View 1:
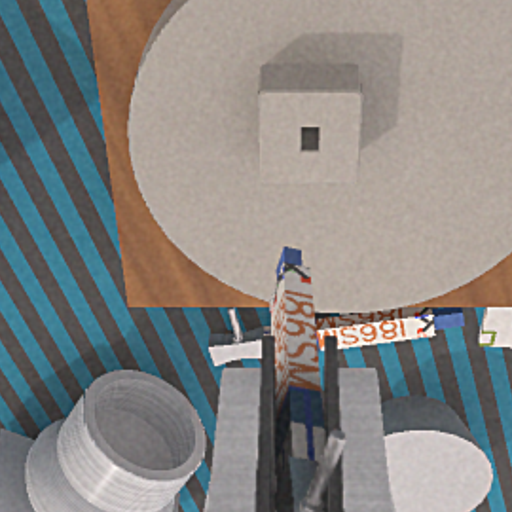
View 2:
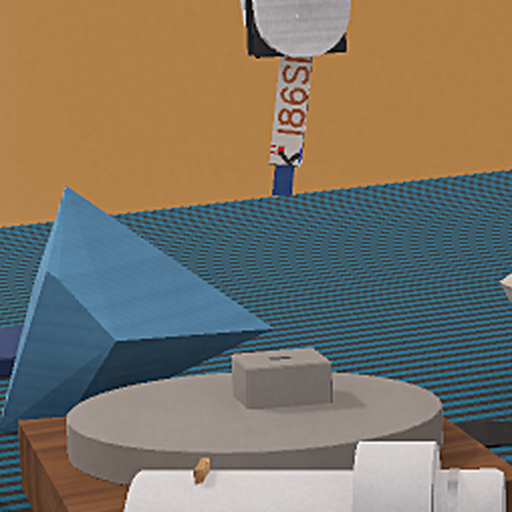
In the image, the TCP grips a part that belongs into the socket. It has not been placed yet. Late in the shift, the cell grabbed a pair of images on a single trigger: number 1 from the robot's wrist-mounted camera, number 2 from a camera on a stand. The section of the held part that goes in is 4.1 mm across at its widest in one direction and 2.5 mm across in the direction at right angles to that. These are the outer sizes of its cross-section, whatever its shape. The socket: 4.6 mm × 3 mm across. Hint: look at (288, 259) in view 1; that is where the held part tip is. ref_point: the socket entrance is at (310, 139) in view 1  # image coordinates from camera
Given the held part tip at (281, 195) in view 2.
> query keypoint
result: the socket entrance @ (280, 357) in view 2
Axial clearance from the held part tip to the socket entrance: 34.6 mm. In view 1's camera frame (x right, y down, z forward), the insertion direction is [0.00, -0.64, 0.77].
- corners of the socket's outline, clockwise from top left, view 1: (301, 128), (319, 128), (318, 151), (301, 151)
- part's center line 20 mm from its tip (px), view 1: (293, 342)
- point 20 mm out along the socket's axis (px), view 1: (311, 211)
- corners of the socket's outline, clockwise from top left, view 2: (268, 357), (289, 355), (292, 358), (271, 359)
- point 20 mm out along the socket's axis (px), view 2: (276, 265)
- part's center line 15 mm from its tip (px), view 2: (289, 125)
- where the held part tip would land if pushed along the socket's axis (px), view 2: (288, 353)
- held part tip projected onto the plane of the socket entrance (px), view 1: (290, 127)

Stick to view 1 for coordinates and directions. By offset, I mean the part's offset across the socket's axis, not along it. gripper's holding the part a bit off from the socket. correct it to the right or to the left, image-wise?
to the right

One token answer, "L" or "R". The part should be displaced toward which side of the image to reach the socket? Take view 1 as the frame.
R

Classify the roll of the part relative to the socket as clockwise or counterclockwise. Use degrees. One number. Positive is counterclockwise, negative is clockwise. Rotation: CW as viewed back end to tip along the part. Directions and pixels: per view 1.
-16

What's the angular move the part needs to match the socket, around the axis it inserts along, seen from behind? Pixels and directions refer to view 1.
16 degrees counterclockwise

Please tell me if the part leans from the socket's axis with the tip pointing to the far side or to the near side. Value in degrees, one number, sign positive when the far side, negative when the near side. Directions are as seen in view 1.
8

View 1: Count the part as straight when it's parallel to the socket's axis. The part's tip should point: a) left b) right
b

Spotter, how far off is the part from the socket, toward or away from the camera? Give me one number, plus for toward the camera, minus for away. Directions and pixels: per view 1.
+2.5 mm

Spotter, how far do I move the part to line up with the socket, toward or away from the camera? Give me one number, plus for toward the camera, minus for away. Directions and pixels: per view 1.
-2.5 mm

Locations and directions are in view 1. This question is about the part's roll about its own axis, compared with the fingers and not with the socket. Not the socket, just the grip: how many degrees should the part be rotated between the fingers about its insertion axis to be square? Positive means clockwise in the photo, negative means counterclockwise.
-16°

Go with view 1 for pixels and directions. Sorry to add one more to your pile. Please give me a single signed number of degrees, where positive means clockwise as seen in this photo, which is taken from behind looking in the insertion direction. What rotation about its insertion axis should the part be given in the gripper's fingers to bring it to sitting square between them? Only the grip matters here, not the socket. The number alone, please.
-16

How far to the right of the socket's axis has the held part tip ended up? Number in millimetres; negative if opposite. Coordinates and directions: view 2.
1.7

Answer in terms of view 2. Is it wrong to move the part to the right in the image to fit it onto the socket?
Yes
